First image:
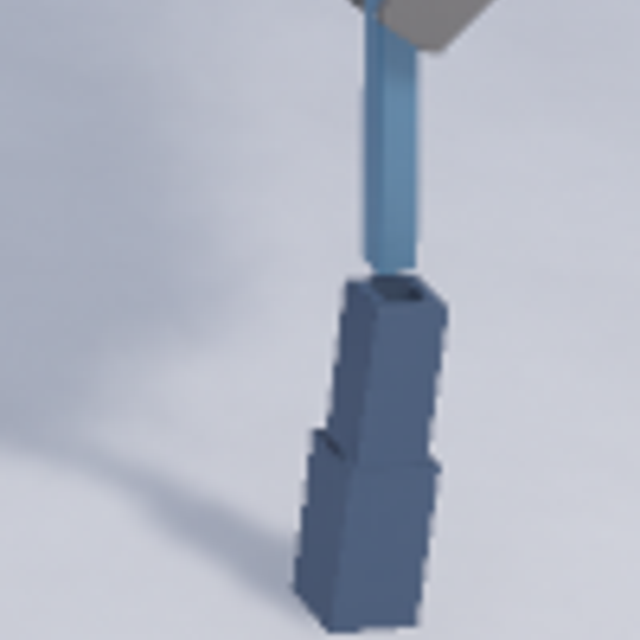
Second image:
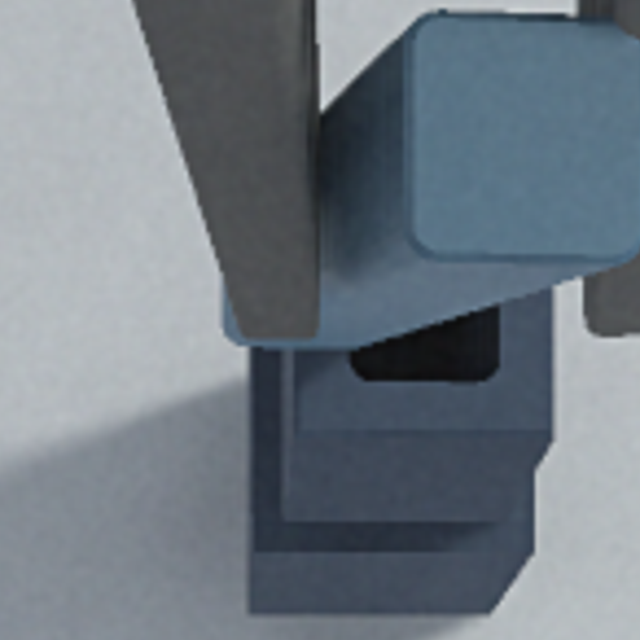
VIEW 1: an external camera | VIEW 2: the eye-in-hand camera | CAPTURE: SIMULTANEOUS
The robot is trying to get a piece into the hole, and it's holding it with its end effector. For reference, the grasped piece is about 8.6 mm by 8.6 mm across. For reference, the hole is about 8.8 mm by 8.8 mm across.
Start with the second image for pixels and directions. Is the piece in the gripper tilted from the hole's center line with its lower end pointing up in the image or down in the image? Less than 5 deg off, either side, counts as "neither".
Up
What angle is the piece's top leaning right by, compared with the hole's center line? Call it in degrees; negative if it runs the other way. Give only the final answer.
5
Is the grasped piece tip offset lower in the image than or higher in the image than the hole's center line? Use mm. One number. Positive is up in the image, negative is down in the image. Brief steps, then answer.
Lower end at (296,272), hole at (424,307)
Gap along the axis ≈ 2.4 mm
Pushed straight in, it lands at (295,281)
Its miss has a component of 22.9 px up in the image
Scale that way ≈ 17.1 px/mm
Offset = 22.9 / 17.1 = 1.3 mm
=> 1.3
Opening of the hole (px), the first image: (397,290)
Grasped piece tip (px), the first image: (389,264)
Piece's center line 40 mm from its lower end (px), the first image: (391,74)
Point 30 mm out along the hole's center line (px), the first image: (417,141)
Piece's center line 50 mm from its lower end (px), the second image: (428,195)
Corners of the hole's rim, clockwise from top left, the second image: (347,231), (499,233), (500,382), (348,381)
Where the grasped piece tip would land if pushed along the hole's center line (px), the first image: (388,275)
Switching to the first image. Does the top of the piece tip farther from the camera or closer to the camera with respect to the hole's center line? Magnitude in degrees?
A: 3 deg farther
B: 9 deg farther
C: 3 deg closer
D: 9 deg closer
D
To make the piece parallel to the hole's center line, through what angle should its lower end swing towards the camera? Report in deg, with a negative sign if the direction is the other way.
9
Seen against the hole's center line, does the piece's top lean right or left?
Left
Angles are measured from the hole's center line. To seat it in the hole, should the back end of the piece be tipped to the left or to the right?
right
